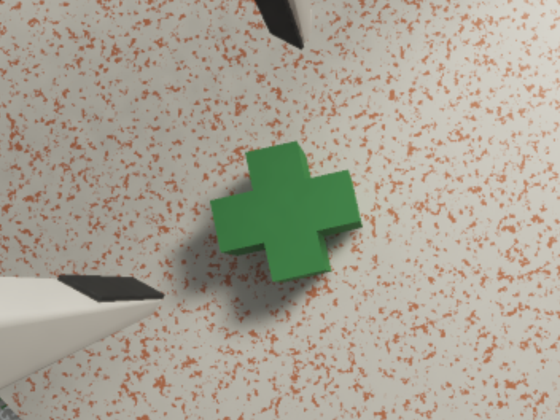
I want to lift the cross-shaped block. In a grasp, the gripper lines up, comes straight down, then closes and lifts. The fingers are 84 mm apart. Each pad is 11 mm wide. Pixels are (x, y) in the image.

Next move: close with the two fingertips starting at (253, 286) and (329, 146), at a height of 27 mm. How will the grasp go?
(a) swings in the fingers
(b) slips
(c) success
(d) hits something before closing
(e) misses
c
